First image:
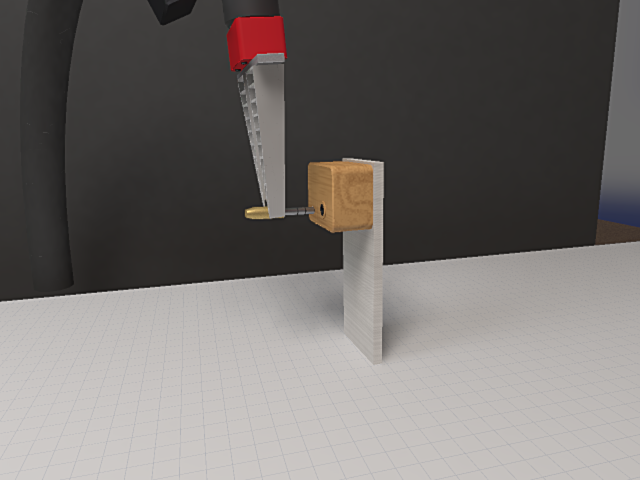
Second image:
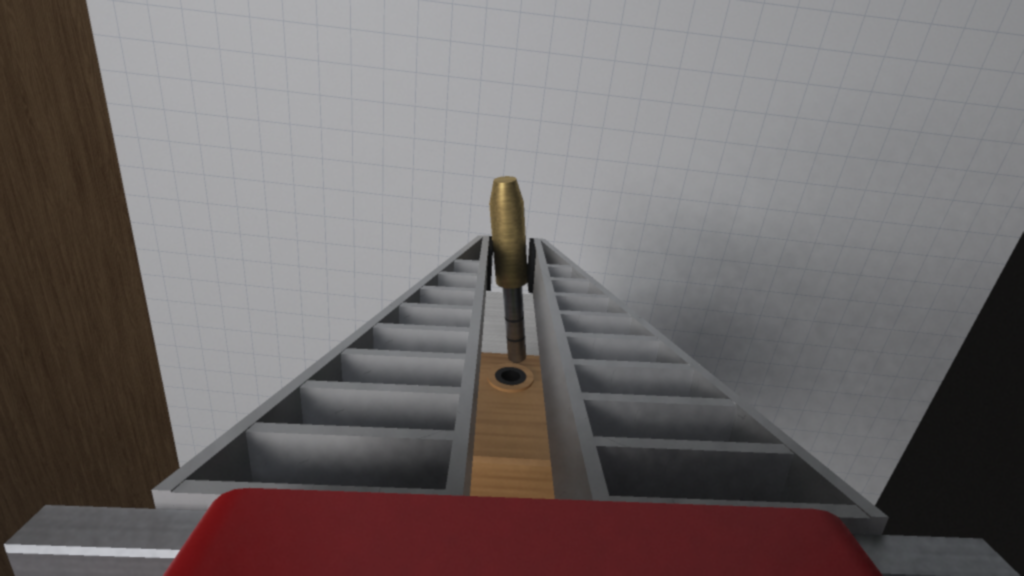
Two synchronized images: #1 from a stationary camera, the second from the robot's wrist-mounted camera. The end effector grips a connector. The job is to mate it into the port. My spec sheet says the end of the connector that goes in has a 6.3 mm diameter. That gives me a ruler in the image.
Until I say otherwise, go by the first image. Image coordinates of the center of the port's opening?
(322, 209)
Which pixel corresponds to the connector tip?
(314, 210)
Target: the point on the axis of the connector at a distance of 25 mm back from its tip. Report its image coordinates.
(288, 211)
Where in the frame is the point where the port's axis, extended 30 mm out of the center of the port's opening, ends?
(289, 212)
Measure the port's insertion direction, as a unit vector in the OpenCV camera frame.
[0.95, -0.08, 0.30]
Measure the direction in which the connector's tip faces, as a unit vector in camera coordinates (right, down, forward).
[0.91, -0.07, 0.42]
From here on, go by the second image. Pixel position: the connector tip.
(517, 359)
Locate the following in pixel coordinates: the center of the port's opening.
(510, 375)
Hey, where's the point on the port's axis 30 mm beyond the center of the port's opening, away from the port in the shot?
(515, 298)
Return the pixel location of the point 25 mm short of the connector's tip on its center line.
(512, 295)
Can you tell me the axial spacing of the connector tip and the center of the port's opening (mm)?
6.9
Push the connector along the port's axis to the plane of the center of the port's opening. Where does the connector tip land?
(516, 376)
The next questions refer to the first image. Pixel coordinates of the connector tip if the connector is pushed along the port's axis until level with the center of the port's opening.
(321, 209)
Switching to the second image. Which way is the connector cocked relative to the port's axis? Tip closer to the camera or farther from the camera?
Farther
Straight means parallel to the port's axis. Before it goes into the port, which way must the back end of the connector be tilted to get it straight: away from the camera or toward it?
The back end must be tilted 2.3° away from the camera.
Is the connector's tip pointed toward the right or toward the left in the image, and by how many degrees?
Toward the right, 6.7°
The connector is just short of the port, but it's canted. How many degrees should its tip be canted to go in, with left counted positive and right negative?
+6.7°
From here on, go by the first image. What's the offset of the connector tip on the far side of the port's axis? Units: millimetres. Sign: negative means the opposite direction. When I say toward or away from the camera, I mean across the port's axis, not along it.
+1.9
